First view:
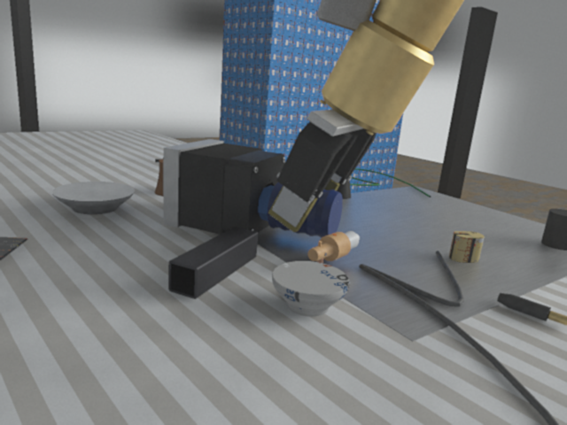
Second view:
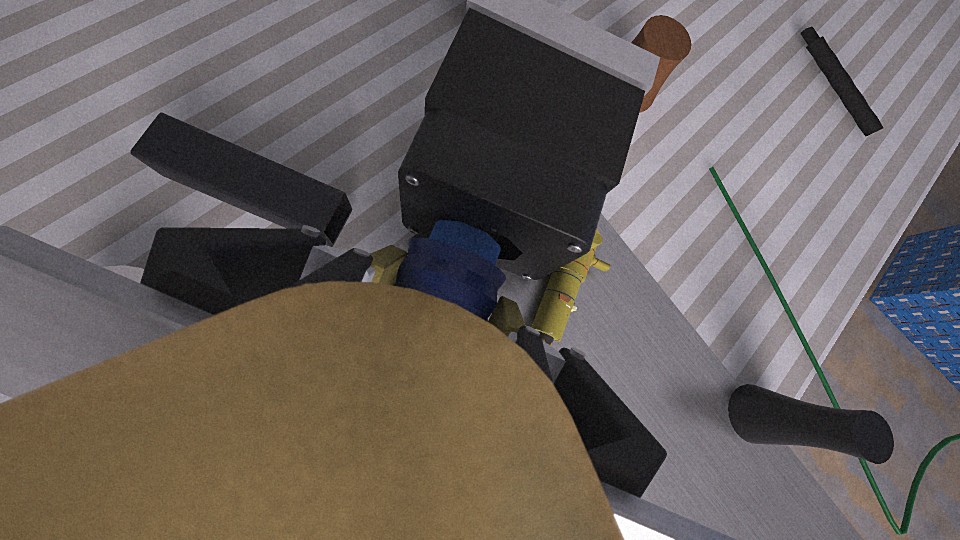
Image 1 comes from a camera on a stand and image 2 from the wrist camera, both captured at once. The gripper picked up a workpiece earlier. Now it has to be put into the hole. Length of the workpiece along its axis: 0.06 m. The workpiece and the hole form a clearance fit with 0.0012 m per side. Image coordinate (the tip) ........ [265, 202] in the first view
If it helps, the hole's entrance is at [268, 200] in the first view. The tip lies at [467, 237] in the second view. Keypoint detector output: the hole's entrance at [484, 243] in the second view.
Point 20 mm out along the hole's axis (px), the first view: [290, 204]
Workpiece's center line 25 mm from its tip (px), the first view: [293, 207]
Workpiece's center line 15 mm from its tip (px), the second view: [453, 271]
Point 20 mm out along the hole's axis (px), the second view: [467, 289]
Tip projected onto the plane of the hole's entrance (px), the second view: [467, 236]
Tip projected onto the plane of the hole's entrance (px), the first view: [264, 202]
